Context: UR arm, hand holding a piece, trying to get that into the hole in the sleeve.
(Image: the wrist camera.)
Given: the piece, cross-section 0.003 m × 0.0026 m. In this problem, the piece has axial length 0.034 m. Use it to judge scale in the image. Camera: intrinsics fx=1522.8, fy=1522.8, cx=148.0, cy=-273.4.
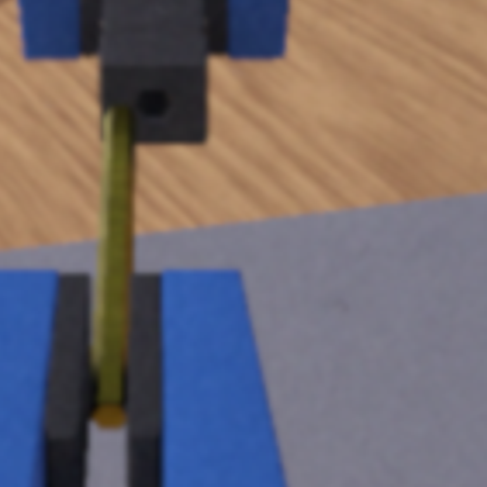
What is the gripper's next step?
Shift the piece 3.0 mm right and 1.2 mm to the near side. Then push it straight in.
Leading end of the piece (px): [120, 116]
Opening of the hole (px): [153, 105]
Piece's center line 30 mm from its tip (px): [111, 369]
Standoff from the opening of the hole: 0.1 mm
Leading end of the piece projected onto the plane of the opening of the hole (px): [120, 115]
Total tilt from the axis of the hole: 0 degrees
